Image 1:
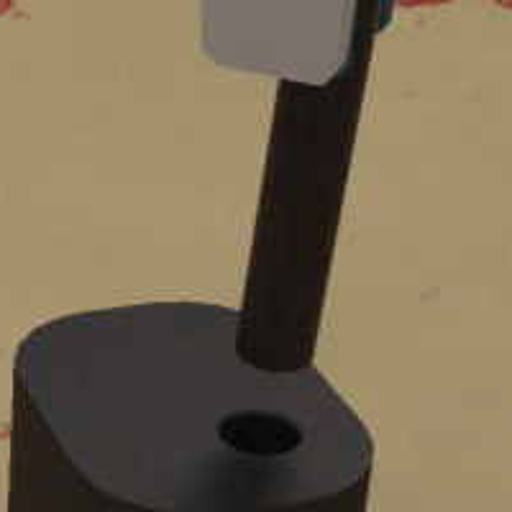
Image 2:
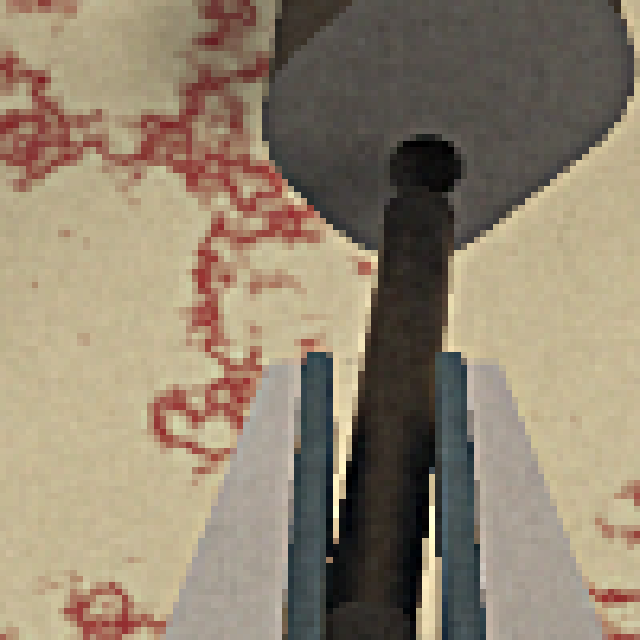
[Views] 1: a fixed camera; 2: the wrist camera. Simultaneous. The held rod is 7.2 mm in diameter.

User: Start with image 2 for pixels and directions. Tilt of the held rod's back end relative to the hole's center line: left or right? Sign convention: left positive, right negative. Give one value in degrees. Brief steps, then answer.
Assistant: Tip at (419,219)
50 mm back along its center line: (376,576)
If it were straight, that would be at (431,538)
The difference has a component of 57.2 px left
At about 13.21 px/mm, that's 57.2 / 13.21 = 4.3 mm
Its back end leans asin(4.3 / 50) = 5° that way, so its tip points right
Answer: 5

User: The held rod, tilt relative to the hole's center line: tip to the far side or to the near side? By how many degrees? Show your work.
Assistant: Tip at (419,219)
50 mm back along its center line: (376,576)
If it were straight, that would be at (431,538)
The difference has a component of 38.3 px to the far side
At about 10.11 px/mm, that's 38.3 / 10.11 = 3.8 mm
Its back end leans asin(3.8 / 50) = 4° that way, so its tip points to the near side
Answer: near side, 4°

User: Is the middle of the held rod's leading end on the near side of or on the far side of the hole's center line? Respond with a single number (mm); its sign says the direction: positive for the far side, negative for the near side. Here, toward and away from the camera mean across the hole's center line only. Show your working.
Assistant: Image 2: tip at (419,219), hole at (425,169)
Image 1: tip at (274,349), hole at (260,431)
Let g be the gap along the axis, d the offset away from image 2's camera, and s the offset to the right in image 2
s ≈ -0.8 mm
In image 2 it looks 4.9 mm out along the axis: 0.45 g + 0.89 d = 4.9
In image 1 it looks 7.6 mm out along the axis: 0.85 g - 0.12 d + 0.51 s = 7.6
Solving: g = 9.5 mm, d = 0.7 mm
Answer: 0.7

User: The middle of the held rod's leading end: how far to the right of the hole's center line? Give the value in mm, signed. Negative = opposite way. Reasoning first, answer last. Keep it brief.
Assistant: Tip at (419,219), hole at (425,169)
Gap along the axis ≈ 9.5 mm
Pushed straight in, it lands at (418,175)
Its miss has a component of 7.5 px left
Scale that way ≈ 9.6 px/mm
Offset = 7.5 / 9.6 = 0.8 mm
Answer: -0.8

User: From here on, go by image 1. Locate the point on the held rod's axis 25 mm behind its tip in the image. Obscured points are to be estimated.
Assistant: (316,110)

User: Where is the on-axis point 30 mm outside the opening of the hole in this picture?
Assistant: (292,139)

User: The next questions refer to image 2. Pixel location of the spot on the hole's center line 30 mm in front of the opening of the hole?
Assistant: (432,322)

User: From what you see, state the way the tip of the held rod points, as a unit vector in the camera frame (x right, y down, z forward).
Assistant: [0.08, -0.56, 0.82]

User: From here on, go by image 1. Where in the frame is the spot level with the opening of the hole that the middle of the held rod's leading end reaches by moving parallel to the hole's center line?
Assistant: (264,437)
